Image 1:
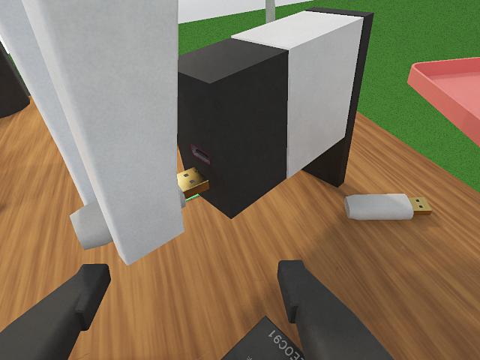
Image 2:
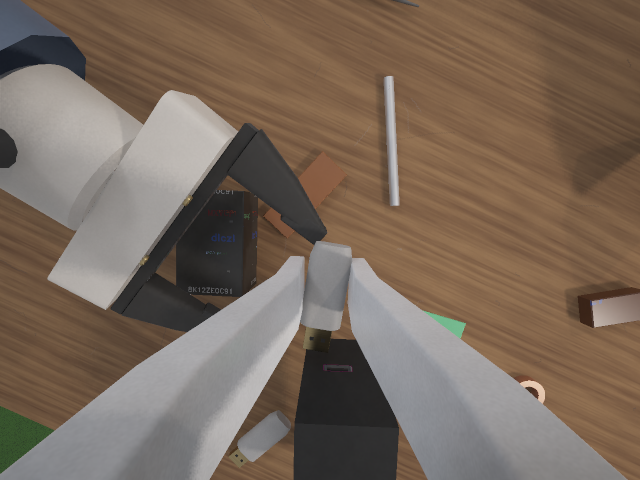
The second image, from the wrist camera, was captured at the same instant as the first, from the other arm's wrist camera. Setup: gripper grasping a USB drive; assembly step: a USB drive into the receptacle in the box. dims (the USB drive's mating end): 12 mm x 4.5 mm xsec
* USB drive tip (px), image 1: (202,177)
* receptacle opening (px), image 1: (200,154)
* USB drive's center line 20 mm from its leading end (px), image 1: (157,197)
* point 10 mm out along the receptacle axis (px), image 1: (181,164)
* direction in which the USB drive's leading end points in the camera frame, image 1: [0.82, -0.39, 0.42]
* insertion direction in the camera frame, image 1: [0.73, -0.49, 0.48]
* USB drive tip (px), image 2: (315,348)
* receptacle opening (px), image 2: (337,368)
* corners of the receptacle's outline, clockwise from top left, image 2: (324,364), (351,365), (351,371), (323,370)
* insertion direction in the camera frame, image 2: [-0.03, 0.99, 0.10]
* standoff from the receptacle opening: 7.6 mm
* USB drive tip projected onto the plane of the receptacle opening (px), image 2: (315,364)
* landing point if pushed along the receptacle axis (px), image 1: (216,168)

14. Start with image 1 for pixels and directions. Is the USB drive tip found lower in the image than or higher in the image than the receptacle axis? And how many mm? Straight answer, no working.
8.9 mm lower

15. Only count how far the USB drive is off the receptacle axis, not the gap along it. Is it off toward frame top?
No

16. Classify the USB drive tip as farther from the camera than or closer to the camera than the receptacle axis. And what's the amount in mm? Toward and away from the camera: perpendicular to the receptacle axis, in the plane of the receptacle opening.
6.3 mm closer

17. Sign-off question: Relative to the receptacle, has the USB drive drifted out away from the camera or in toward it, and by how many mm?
In toward the camera, 6.3 mm

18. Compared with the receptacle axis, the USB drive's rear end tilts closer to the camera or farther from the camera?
farther

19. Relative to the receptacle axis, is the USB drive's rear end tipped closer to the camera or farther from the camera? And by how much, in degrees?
4° farther
